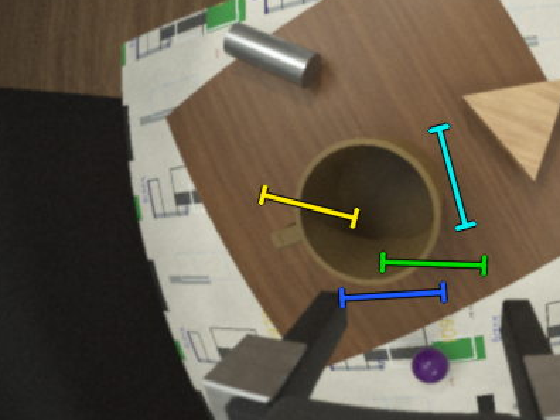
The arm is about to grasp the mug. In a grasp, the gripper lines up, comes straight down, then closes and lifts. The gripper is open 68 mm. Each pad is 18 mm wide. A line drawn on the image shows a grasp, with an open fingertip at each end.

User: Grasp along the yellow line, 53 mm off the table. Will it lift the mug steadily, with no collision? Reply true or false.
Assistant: true
